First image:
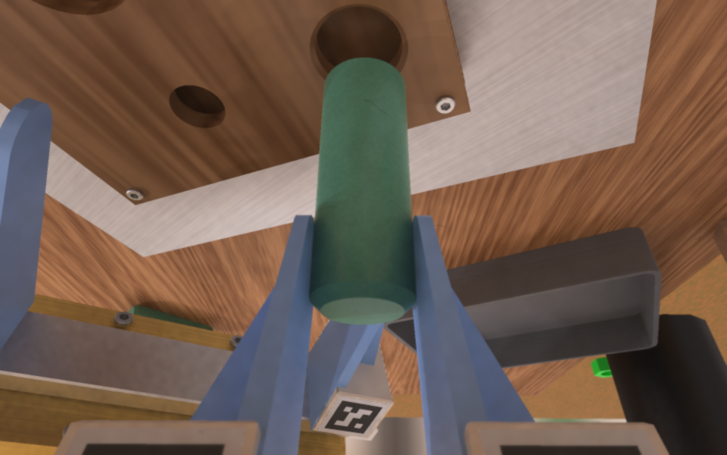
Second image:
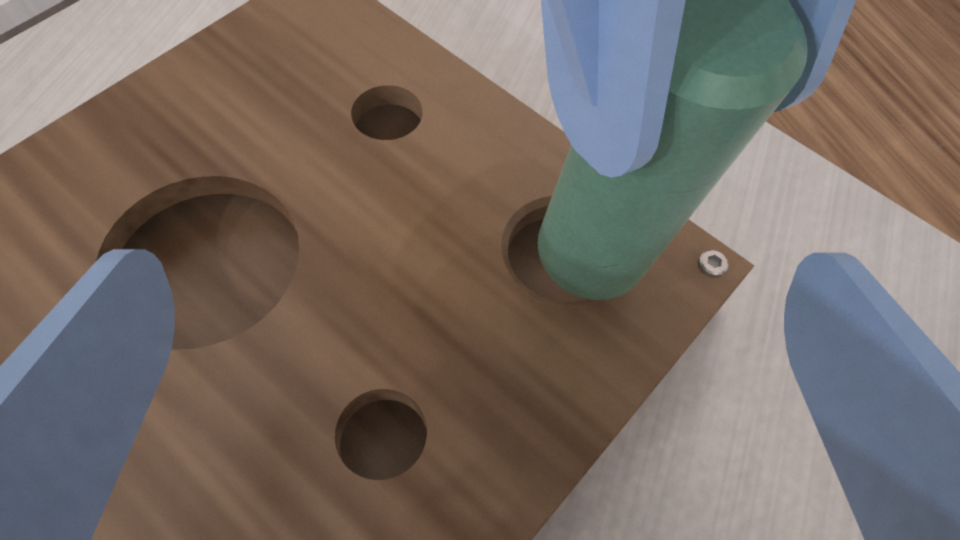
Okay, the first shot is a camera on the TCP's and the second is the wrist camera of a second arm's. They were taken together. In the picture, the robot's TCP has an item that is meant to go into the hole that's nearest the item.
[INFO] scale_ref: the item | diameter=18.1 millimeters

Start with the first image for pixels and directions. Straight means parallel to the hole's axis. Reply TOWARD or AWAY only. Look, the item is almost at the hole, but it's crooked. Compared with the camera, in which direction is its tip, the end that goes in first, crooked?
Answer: TOWARD

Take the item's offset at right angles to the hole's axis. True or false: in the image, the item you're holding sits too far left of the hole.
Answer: False

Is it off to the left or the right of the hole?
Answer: right

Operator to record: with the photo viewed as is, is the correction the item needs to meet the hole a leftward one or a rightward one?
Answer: Leftward

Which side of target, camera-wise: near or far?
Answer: Far.
